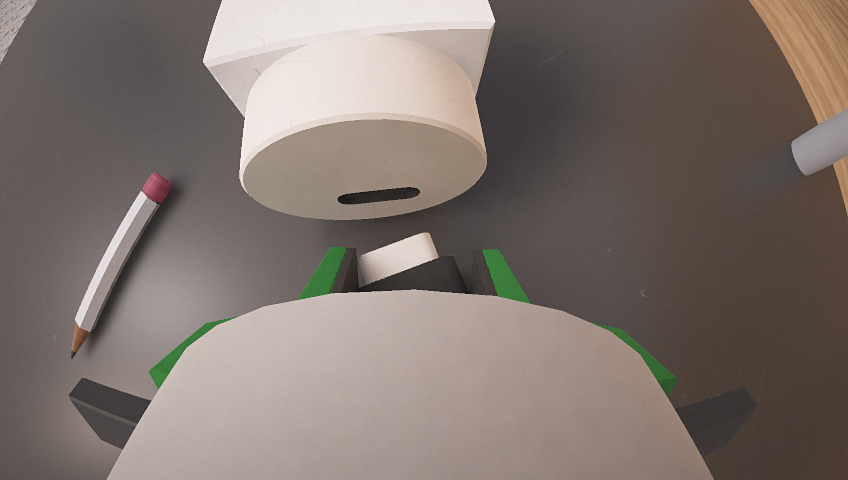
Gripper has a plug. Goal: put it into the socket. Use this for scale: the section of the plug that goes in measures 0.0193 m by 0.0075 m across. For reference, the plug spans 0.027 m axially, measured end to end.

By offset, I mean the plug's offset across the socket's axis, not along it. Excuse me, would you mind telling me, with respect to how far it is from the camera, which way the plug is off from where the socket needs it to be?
Too far from the camera
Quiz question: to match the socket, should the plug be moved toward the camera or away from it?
Toward it
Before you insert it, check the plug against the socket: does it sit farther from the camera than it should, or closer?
Farther
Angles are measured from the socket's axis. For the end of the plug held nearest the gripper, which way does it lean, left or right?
right
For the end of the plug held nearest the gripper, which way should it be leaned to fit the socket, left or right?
left
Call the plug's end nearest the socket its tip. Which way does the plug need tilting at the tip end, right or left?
Right
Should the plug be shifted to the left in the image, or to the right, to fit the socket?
It should be shifted to the left.
